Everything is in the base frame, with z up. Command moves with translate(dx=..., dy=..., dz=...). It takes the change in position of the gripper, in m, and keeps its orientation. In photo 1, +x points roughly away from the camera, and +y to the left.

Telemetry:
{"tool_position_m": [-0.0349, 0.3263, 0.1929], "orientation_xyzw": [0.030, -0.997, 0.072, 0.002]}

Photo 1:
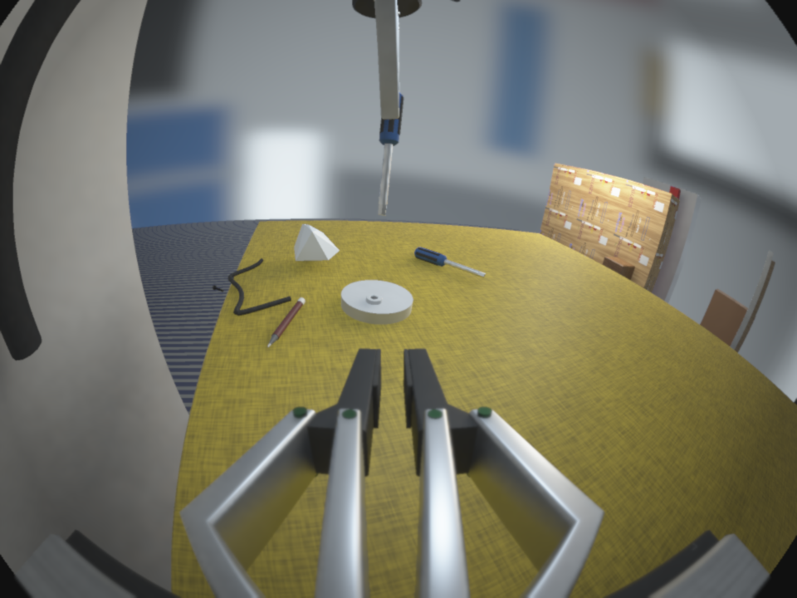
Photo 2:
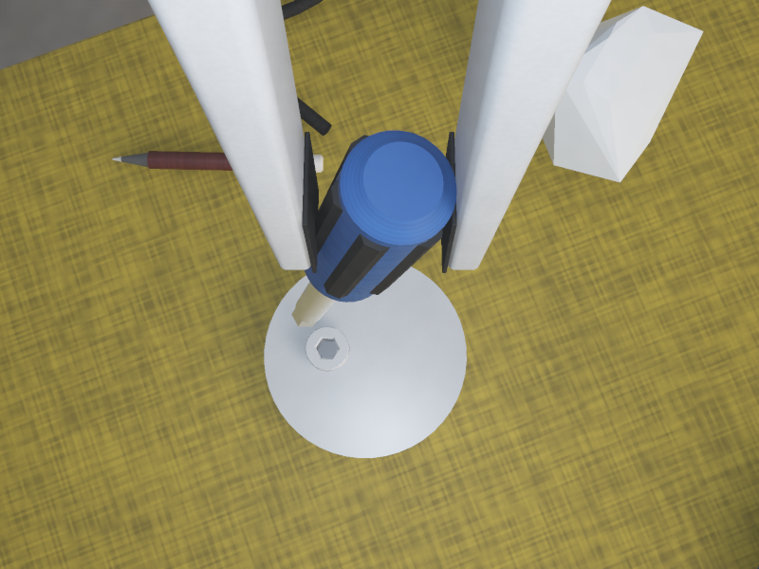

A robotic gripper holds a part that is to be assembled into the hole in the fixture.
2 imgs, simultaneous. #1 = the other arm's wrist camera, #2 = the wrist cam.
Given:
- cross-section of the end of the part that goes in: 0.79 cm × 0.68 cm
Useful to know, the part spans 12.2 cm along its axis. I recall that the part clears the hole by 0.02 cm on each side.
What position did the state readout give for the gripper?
[-0.0349, 0.3263, 0.1929]

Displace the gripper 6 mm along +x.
translate(dx=0.0060, dy=0.0000, dz=0.0000)
